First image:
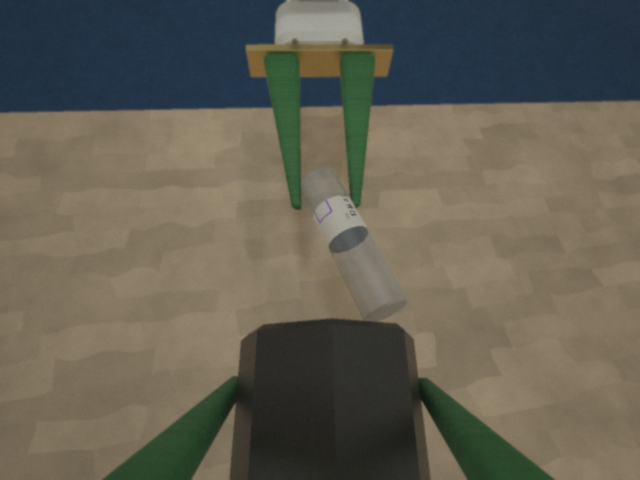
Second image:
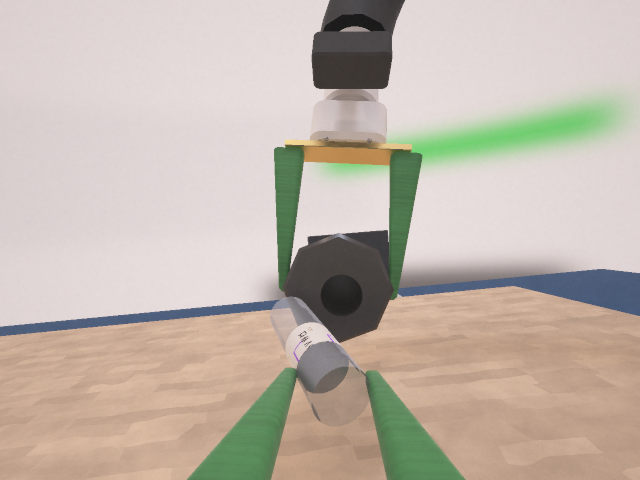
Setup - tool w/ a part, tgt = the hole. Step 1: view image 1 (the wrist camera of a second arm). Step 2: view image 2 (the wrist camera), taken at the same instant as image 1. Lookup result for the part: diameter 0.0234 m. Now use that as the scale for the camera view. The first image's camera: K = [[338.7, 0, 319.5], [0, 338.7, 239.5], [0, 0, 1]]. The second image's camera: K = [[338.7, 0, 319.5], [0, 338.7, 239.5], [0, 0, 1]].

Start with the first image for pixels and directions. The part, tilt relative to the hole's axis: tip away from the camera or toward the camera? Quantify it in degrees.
4.6° toward
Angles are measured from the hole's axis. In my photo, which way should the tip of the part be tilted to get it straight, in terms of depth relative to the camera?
Away from the camera
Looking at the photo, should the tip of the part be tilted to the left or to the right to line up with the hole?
To the left.
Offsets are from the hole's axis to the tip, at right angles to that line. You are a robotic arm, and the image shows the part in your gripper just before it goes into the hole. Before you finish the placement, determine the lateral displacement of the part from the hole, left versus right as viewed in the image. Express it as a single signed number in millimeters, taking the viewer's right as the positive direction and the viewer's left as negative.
+29.8 mm
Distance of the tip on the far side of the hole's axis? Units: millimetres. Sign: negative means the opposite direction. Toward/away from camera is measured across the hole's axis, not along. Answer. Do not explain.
14.3
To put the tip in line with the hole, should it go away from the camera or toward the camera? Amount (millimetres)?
14.3 mm toward
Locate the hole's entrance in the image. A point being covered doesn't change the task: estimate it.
(321, 335)
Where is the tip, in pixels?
(387, 312)
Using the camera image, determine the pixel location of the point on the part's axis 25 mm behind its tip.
(363, 268)
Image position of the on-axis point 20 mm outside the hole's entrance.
(320, 290)
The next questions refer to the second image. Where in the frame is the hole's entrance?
(341, 295)
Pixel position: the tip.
(289, 314)
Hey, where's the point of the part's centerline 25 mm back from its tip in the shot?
(299, 331)
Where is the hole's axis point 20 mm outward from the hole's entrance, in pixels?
(341, 301)
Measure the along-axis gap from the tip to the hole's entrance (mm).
12.2
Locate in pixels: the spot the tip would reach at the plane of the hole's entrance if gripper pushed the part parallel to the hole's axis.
(292, 310)
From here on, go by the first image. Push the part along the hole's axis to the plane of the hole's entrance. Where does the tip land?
(389, 338)
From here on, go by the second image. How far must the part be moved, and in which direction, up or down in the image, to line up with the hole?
9.9 mm up
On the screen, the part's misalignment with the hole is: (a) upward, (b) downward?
(b) downward
